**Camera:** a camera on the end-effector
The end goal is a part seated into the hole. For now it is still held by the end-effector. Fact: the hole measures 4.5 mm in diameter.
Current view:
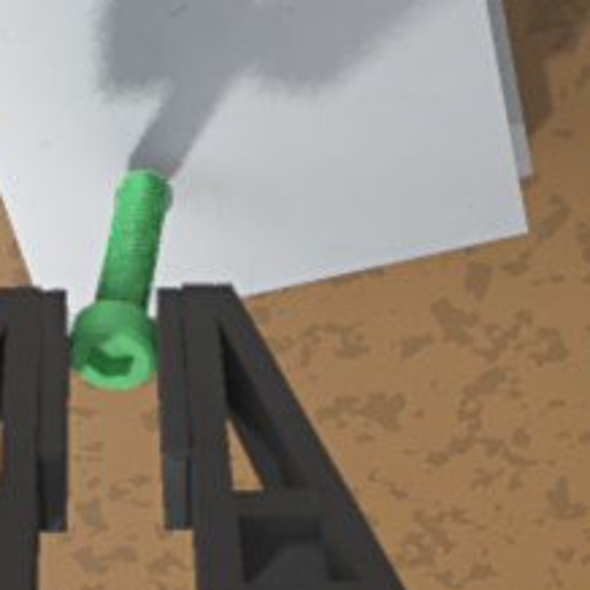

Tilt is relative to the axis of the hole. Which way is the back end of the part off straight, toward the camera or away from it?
Away from the camera, by 7.1°.
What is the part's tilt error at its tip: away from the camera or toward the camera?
The tip is off by 7.1° toward the camera.
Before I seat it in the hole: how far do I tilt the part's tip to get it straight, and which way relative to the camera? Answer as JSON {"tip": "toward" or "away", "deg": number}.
{"tip": "away", "deg": 7.1}
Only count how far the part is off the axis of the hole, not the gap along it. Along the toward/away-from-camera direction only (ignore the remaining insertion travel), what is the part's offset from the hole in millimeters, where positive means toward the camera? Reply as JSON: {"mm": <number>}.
{"mm": 2}
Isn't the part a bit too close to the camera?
Yes
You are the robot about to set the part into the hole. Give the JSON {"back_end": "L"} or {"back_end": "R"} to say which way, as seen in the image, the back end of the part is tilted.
{"back_end": "L"}
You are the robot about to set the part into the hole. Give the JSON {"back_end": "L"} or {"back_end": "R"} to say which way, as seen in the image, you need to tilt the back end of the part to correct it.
{"back_end": "R"}
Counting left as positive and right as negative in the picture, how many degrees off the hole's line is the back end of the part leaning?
9.1°
